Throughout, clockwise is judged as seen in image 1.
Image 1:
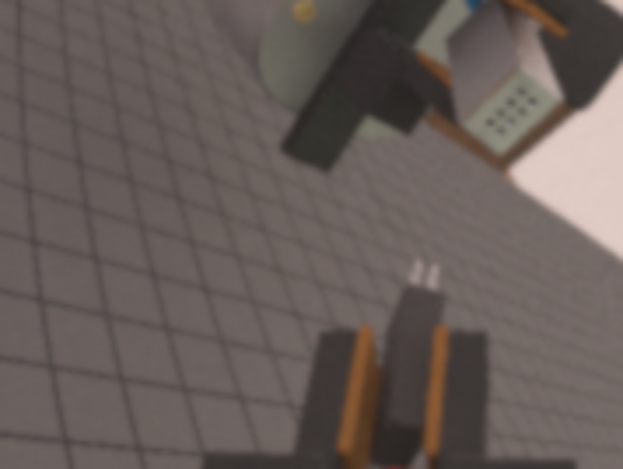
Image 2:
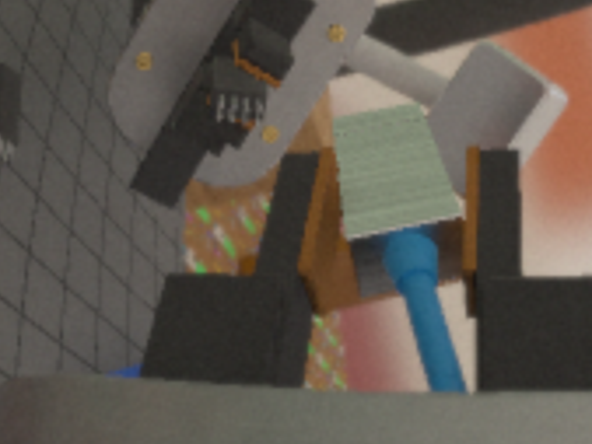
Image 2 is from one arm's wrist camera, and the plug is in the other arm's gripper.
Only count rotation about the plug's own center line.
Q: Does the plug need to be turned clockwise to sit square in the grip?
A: no

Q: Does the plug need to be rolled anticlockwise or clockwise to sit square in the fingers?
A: anticlockwise
